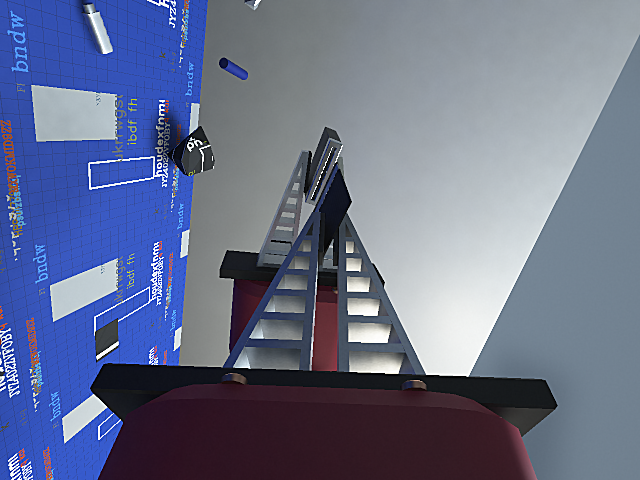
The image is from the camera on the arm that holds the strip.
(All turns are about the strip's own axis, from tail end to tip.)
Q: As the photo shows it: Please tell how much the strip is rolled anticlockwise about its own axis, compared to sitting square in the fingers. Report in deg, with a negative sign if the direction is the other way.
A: -22
